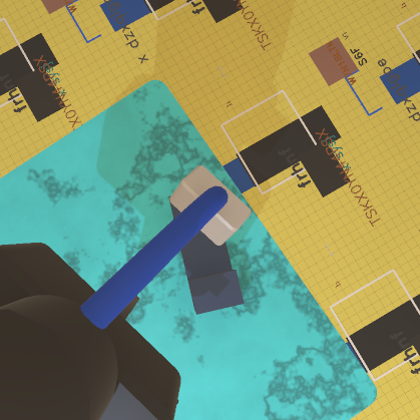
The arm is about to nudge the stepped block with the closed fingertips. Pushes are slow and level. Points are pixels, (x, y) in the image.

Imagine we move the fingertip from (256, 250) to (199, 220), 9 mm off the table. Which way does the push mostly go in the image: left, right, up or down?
left

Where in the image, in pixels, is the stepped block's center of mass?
(207, 261)

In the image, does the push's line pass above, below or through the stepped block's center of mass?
Above it

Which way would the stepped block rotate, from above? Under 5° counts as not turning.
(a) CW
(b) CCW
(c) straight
b
